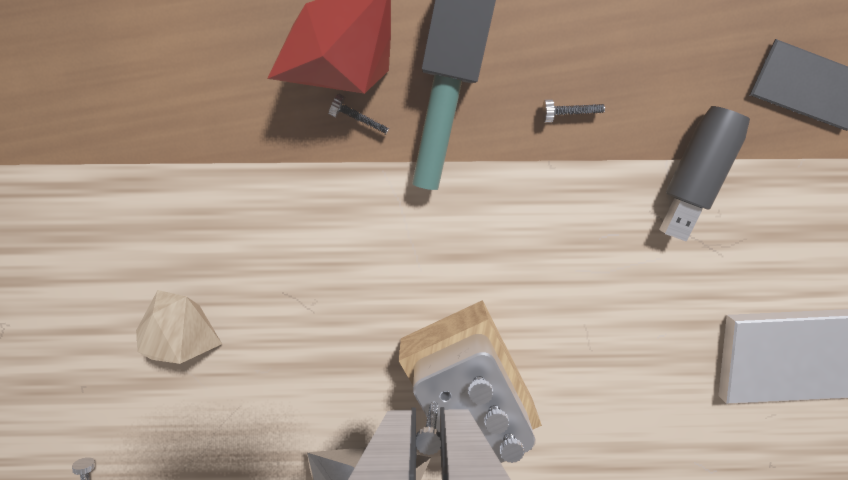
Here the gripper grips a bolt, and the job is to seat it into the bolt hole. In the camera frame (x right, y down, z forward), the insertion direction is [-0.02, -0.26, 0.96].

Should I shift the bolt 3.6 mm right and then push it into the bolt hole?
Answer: No. Swing the bolt's rear end 6.0° right, pivoting on its tip. Then make that move, and guide it straight in.
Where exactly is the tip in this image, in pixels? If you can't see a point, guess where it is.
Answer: (434, 405)
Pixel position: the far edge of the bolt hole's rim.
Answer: (445, 401)
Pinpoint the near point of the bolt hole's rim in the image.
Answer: (445, 391)
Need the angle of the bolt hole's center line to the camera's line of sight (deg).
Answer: 30.7°
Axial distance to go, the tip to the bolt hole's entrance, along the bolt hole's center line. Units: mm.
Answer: 4.3 mm
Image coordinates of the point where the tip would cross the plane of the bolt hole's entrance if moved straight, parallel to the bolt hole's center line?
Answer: (433, 398)
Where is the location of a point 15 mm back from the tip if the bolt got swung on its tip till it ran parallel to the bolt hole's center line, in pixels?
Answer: (435, 435)
